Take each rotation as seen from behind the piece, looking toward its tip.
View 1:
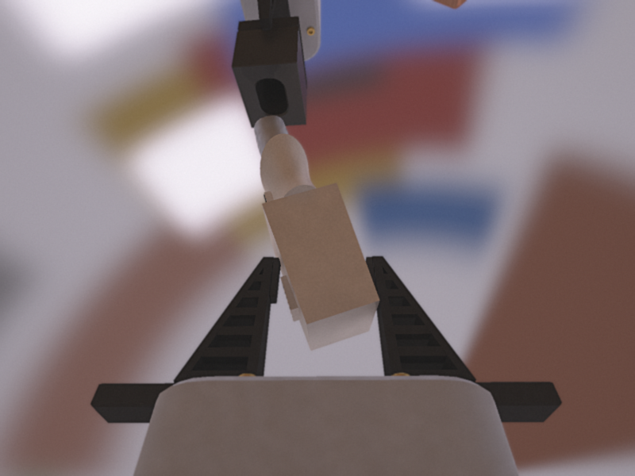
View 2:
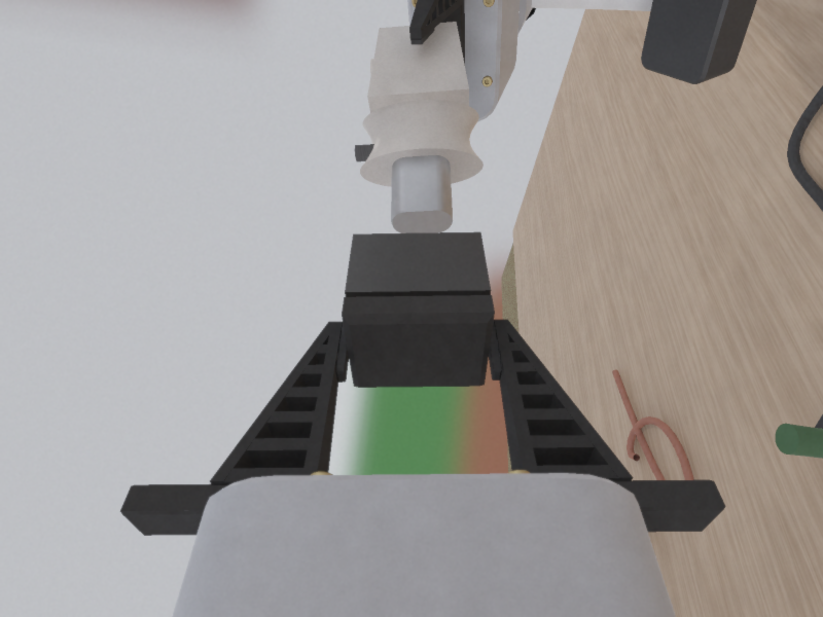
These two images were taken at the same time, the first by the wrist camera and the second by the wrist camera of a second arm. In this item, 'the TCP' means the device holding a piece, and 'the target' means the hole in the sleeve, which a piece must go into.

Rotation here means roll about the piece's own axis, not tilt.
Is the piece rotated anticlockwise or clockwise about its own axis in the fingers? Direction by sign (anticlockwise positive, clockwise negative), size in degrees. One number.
0
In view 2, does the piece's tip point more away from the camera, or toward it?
toward
